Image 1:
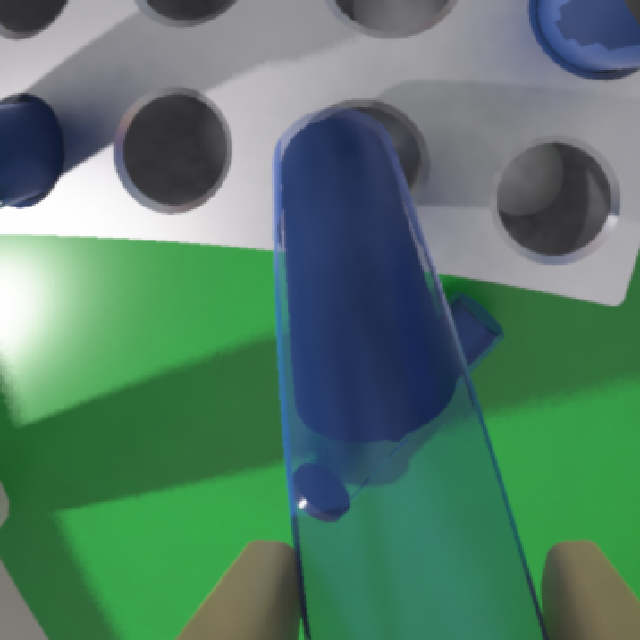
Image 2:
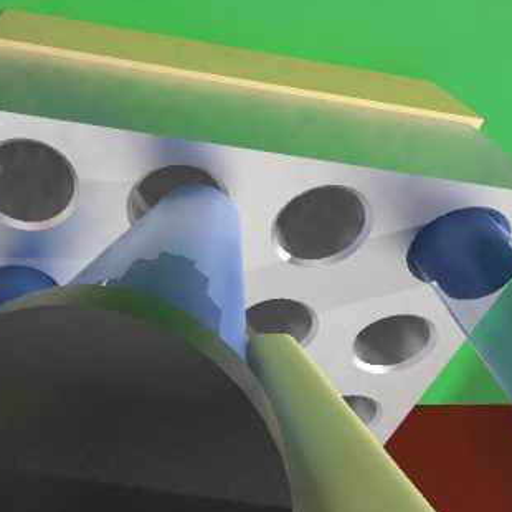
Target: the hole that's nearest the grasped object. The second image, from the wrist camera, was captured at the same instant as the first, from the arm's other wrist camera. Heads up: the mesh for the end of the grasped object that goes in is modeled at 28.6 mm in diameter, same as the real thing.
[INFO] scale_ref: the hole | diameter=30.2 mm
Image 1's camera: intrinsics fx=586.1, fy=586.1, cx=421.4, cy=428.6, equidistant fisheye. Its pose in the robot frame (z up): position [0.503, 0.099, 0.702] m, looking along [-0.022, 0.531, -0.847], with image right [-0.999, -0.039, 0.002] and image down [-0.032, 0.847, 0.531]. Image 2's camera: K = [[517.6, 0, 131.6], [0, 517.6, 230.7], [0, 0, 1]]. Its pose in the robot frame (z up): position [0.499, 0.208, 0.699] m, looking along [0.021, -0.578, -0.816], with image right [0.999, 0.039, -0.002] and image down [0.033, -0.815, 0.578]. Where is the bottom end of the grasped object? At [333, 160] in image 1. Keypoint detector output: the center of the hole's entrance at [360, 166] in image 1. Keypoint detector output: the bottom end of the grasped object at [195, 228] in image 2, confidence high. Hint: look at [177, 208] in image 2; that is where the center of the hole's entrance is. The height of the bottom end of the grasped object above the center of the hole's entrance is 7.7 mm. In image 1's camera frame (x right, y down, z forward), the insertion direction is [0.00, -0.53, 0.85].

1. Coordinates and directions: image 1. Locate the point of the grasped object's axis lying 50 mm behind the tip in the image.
[359, 303]
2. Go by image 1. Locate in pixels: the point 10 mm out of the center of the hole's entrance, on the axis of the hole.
[355, 171]
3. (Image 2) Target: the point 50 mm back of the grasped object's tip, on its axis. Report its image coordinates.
[179, 267]
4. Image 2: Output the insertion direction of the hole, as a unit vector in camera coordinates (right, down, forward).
[0.00, -0.58, 0.82]
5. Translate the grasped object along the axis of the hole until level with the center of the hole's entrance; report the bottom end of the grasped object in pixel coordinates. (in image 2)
[193, 215]
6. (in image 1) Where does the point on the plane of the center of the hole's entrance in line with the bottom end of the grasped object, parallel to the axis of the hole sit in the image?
[338, 156]
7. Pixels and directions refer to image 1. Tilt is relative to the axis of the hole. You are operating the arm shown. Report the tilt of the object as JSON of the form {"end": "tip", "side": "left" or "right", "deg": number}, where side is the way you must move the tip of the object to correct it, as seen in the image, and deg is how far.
{"end": "tip", "side": "right", "deg": 11.1}
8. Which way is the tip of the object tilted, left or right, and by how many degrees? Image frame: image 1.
Left, 11.1 degrees
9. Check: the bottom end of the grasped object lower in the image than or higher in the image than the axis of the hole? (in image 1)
Higher
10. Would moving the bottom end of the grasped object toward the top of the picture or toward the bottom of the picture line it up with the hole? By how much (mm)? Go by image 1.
Down, 2.7 mm
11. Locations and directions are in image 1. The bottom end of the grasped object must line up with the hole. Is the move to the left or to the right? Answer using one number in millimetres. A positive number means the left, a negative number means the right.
-5.3
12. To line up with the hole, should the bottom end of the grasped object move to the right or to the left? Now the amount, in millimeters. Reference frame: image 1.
Right, 5.3 mm
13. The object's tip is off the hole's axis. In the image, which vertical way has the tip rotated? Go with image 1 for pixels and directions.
Up
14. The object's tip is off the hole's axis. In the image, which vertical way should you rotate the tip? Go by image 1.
Down
